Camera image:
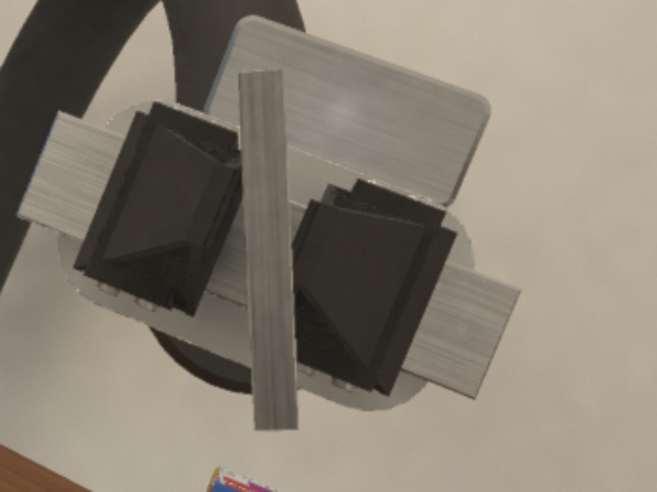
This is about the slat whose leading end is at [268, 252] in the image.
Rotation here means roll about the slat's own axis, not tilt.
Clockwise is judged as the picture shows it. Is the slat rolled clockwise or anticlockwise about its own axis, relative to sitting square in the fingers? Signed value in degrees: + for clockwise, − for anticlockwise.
-25
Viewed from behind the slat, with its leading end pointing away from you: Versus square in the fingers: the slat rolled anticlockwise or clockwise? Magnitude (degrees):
Clockwise, 25 degrees
